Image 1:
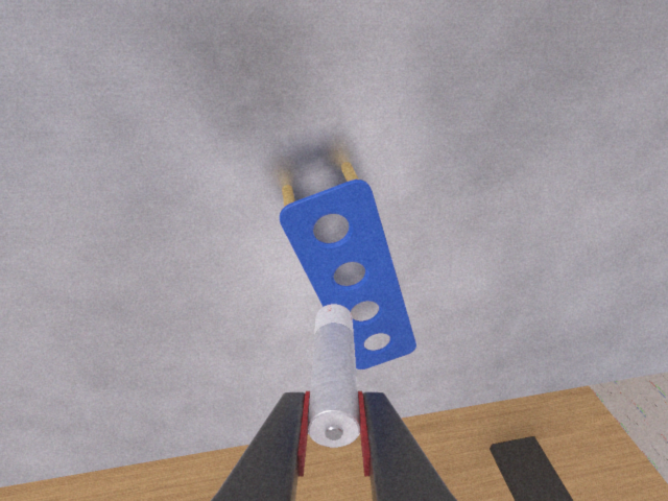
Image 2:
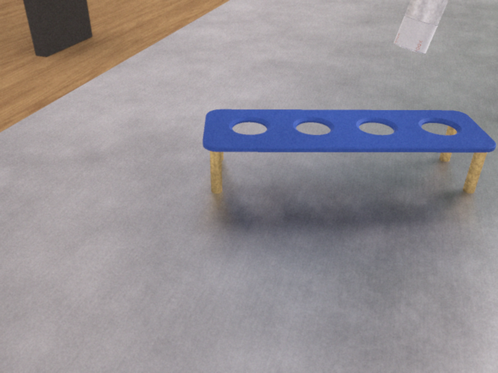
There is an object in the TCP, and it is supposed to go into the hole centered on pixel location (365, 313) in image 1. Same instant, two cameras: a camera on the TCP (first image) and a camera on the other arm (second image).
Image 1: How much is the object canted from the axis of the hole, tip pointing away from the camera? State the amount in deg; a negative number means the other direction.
14
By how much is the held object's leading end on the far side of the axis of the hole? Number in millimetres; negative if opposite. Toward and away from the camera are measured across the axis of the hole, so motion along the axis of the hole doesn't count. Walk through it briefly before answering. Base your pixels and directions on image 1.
Image 1: tip at (334, 319), hole at (365, 313)
Image 2: tip at (409, 48), hole at (313, 125)
Let g be the gap along the axis, d the offset away from image 1's camera, and s the offset to the right in image 1
s ≈ -14.2 mm
In image 1 it looks -1.6 mm out along the axis: 0.76 g + 0.65 d + 0.03 s = -1.6
In image 2 it looks 37.9 mm across the axis (right is positive): -1.0 d + 0.09 s = 37.9
Solving: g = 32.0 mm, d = -39.2 mm
Answer: -39.2
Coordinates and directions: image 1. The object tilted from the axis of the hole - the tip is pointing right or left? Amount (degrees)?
right, 7°
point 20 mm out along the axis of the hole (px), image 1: (375, 343)
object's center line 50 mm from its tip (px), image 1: (334, 430)
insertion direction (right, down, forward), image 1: [-0.18, -0.60, 0.78]
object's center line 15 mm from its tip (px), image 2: (423, 13)
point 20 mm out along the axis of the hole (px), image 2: (317, 82)
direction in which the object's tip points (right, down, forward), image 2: [-0.27, 0.86, 0.43]
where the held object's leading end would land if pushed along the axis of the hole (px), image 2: (395, 116)
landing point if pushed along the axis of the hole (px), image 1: (321, 267)
